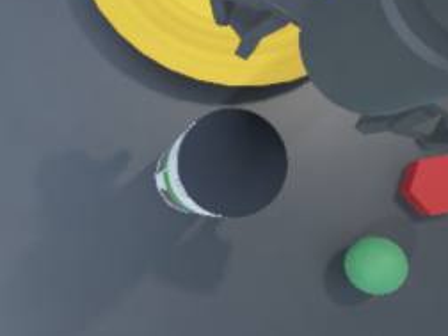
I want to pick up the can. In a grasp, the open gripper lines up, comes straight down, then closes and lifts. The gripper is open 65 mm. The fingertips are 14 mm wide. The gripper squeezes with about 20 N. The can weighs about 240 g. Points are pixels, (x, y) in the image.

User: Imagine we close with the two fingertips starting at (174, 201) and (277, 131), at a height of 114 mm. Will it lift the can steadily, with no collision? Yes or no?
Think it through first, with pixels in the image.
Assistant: Way in: clear.
The fingers overlap it by 20 mm from their tips.
Width at the pads: 52 mm
Once gripped, the pads press on it head-on.
Weight: about 240 g
Center of mass: (207, 170), 1 mm horizontally from the middle of where it's gripped
The pads can hold that.
Answer: Yes
